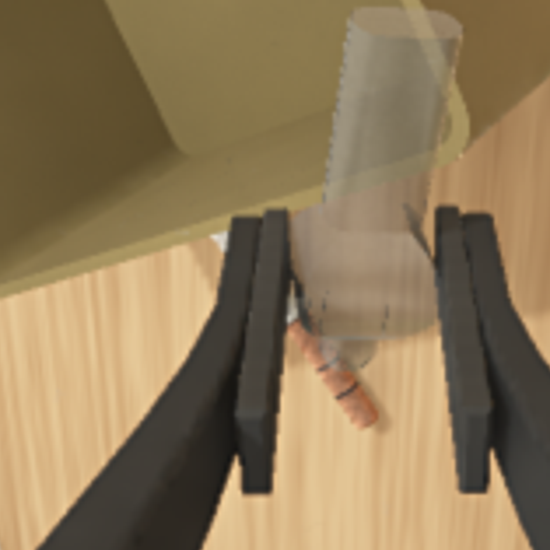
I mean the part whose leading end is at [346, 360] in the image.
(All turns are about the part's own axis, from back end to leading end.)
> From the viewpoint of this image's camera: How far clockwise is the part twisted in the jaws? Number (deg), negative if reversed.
-9
